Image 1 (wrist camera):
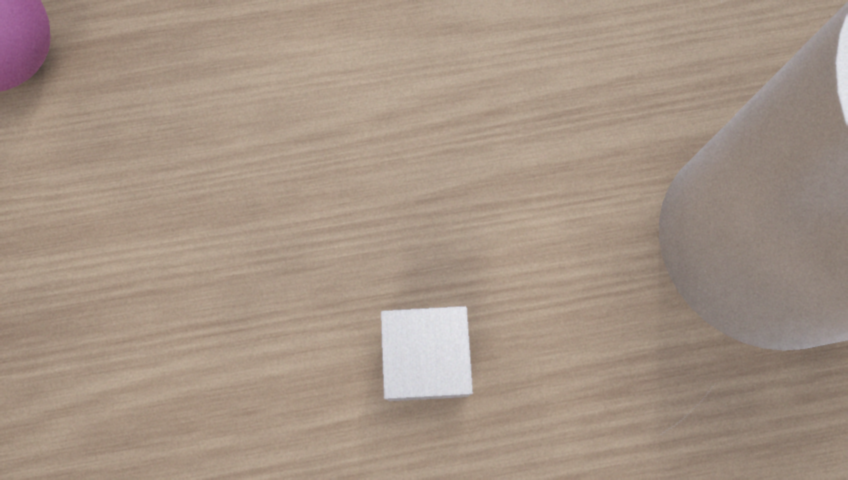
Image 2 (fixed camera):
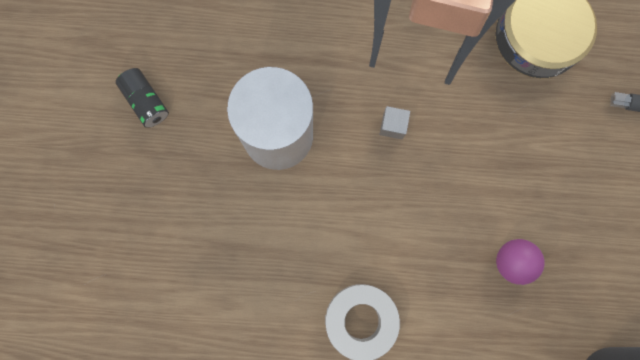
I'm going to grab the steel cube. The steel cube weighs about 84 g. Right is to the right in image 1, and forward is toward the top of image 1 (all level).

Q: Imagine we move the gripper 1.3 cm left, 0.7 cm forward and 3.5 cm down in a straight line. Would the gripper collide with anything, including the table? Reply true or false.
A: false
